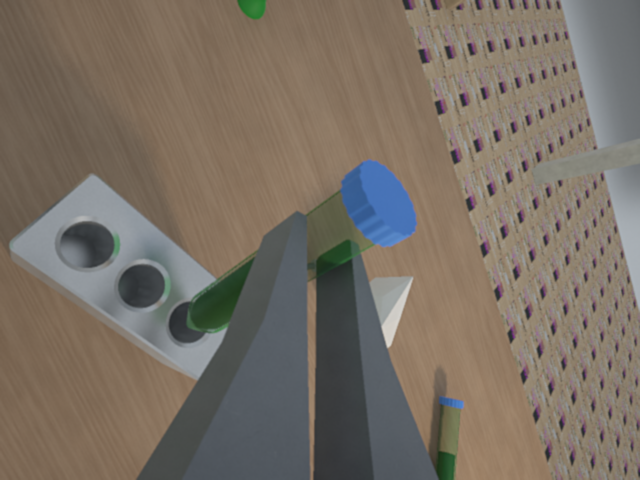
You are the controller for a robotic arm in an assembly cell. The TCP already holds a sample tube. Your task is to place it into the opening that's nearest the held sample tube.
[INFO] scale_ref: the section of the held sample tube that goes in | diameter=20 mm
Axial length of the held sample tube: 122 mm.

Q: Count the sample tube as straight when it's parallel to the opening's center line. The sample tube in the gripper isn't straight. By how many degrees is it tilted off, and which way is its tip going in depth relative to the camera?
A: 2°, tip toward the camera
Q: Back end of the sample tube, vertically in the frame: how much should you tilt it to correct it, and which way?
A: 21°, down
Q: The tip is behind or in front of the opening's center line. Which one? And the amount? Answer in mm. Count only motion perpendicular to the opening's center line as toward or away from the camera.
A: in front, 4.0 mm
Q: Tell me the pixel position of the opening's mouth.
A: (191, 322)
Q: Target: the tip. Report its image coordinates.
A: (191, 323)
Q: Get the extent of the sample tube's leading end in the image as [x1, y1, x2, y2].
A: [186, 318, 196, 328]
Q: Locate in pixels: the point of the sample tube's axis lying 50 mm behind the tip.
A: (249, 286)
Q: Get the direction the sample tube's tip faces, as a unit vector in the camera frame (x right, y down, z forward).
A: [-0.66, 0.43, 0.61]
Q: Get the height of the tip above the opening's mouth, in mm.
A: 11.0 mm
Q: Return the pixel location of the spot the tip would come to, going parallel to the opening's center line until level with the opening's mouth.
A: (183, 322)
